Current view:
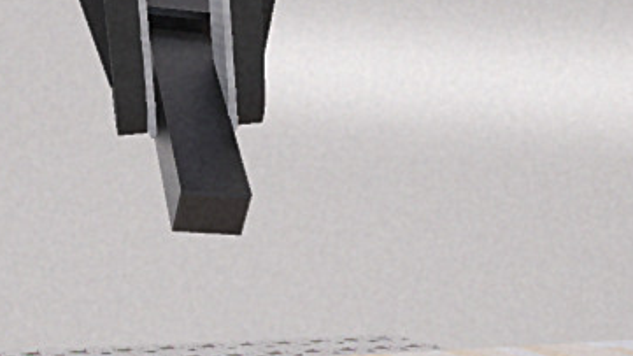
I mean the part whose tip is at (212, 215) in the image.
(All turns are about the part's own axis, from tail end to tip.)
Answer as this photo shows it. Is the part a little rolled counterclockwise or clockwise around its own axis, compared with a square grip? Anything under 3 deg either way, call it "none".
Clockwise

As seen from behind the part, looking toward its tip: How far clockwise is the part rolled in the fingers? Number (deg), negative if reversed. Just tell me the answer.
-12

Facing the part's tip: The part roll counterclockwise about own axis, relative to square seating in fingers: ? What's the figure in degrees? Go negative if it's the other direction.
-12
